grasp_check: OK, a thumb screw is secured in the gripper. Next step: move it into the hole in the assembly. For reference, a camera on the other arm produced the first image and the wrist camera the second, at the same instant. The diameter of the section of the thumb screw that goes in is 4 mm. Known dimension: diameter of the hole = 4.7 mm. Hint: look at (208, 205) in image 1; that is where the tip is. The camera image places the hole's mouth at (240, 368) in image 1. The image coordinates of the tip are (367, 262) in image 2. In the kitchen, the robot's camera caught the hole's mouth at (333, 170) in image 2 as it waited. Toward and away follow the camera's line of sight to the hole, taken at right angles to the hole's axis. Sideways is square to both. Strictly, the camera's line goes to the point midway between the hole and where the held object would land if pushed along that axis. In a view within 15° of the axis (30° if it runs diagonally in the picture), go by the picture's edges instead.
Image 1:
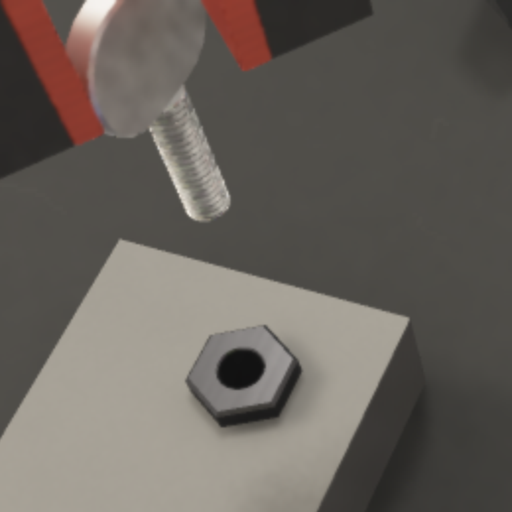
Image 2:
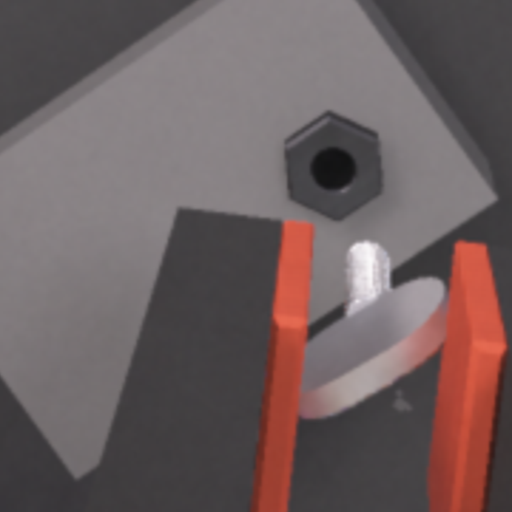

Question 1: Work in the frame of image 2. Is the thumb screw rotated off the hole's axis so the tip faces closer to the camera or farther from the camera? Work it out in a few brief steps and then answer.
If it were straight, the thumb screw would be seen about 23° from end-on
It's seen about 21° from end-on
Its rear end leans 23 - 21 = 2° closer to the camera, so its tip points farther from the camera
So: farther
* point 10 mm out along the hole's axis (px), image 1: (213, 309)
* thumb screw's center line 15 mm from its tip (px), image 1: (151, 71)
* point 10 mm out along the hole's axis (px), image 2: (331, 206)
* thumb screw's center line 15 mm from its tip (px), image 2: (369, 333)
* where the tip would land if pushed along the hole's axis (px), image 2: (365, 173)
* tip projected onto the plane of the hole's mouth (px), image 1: (270, 352)
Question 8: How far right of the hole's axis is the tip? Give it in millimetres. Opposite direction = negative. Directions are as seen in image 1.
+3.4
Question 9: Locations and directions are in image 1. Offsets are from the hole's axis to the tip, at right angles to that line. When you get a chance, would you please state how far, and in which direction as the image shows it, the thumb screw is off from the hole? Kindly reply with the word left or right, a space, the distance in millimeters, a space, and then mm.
right 3.4 mm
